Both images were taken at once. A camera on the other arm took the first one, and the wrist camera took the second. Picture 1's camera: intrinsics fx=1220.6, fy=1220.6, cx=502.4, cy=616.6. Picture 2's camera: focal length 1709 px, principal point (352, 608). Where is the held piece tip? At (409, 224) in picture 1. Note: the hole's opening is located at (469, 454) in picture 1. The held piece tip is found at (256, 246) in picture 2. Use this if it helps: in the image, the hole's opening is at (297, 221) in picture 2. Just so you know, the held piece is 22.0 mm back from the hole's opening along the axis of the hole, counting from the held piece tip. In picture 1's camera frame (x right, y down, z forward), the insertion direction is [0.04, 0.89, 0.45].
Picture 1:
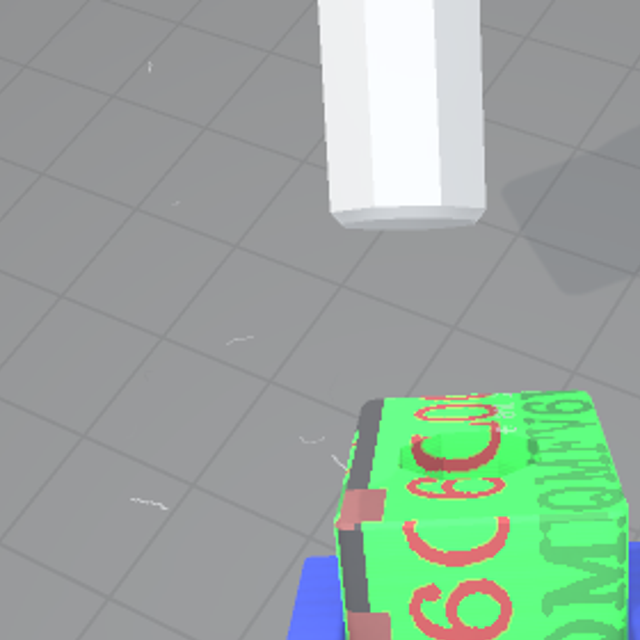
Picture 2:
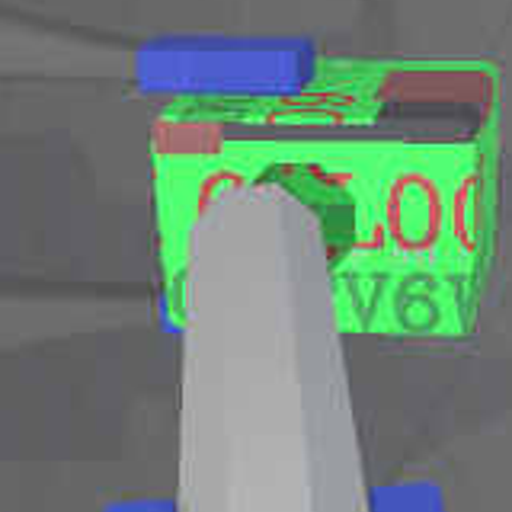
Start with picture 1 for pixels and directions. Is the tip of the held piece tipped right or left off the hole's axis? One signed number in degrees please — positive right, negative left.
-1
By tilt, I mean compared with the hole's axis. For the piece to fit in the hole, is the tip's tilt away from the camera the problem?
No
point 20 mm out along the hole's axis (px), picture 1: (458, 244)
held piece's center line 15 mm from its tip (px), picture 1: (401, 44)
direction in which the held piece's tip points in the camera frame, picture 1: [0.03, 0.97, 0.23]
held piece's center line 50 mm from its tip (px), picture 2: (270, 453)
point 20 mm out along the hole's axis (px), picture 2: (261, 279)
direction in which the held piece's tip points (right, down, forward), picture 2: [-0.07, -0.51, 0.85]
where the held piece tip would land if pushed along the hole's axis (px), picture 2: (296, 184)
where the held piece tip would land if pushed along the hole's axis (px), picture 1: (425, 455)
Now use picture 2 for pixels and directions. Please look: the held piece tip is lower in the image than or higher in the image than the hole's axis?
higher
